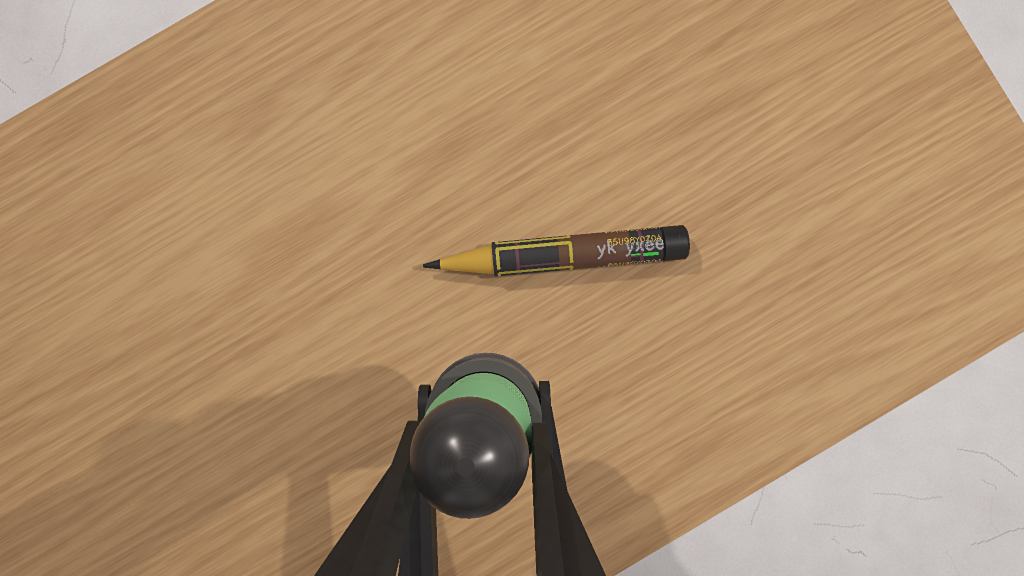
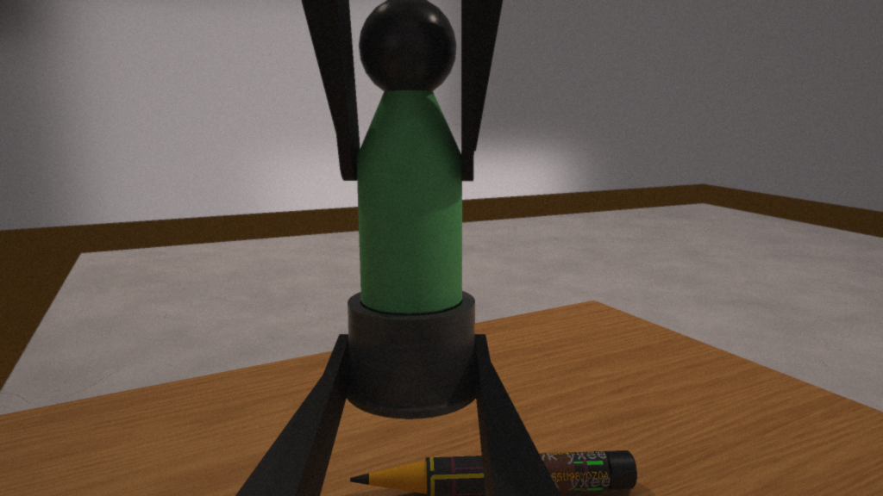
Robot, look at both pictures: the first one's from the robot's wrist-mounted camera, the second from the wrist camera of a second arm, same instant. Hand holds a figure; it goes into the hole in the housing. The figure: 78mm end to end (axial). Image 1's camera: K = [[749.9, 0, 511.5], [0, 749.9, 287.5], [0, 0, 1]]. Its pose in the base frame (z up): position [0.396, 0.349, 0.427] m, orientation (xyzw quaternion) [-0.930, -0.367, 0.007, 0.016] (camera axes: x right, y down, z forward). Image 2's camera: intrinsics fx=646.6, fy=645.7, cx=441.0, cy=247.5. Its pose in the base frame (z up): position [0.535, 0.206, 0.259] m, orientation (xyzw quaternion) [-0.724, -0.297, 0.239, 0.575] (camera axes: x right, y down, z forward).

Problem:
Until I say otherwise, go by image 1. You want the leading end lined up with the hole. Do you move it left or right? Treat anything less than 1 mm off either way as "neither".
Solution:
neither
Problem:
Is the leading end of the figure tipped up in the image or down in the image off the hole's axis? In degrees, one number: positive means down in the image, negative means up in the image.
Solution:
0
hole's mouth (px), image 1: [483, 419]
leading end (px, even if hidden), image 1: [483, 419]
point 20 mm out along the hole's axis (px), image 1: [480, 427]
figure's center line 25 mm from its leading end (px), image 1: [479, 430]
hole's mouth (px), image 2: [411, 300]
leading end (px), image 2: [411, 299]
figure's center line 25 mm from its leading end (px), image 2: [410, 208]
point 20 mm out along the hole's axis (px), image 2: [410, 228]
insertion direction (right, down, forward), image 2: [0.00, 0.98, 0.20]
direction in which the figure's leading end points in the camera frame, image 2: [0.01, 0.98, 0.20]
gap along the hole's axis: 0.2 mm
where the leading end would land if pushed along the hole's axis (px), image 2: [411, 300]
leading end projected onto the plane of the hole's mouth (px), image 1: [483, 419]
